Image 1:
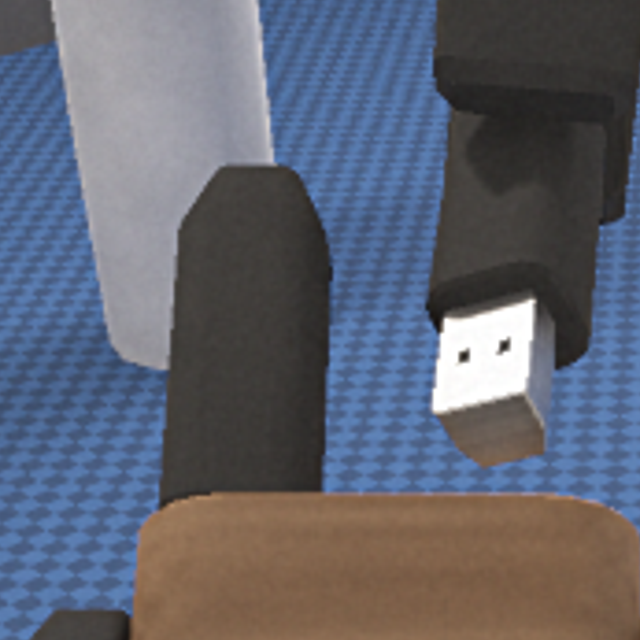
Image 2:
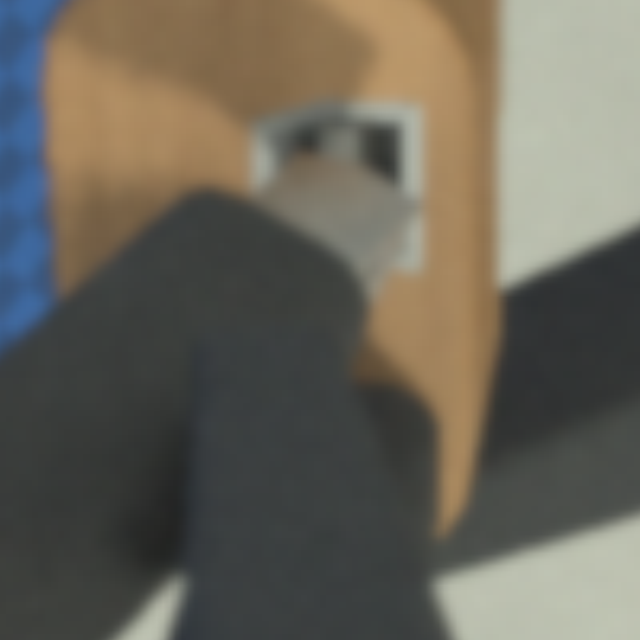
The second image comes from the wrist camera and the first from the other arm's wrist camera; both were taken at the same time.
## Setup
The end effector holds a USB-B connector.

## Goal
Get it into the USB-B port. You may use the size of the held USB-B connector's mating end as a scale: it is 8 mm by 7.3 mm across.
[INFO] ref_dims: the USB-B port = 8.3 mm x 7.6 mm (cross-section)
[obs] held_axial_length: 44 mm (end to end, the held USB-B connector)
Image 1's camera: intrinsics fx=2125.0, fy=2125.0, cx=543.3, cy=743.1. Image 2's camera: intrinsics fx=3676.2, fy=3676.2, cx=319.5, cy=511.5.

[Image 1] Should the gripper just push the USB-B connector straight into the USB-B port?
Not yet. Tilt the USB-B connector's back end 4° left and 14° toward the camera, pivoting on its tip. Roll it 23° counterclockwise, as seen from its back end. Shift the USB-B connector 1.8 mm left and 1.3 mm away from the camera. Then guide it straight in.
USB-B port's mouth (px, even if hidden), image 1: (472, 536)
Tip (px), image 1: (496, 433)
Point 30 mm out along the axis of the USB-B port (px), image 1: (476, 216)
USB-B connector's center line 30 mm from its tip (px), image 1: (524, 186)
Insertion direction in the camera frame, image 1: [0.00, 0.93, -0.36]
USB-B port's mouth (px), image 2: (337, 184)
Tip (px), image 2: (339, 225)
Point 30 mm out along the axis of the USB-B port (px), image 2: (253, 455)
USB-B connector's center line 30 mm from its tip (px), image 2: (98, 457)
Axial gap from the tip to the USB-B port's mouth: 8.5 mm
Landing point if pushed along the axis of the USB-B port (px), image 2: (360, 156)
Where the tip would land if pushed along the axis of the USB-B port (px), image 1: (495, 528)
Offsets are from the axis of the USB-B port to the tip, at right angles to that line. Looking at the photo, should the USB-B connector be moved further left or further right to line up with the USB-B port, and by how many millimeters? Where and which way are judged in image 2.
Further left, 0.7 mm
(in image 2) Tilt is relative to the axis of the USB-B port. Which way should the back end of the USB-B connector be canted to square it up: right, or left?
It should be canted right.
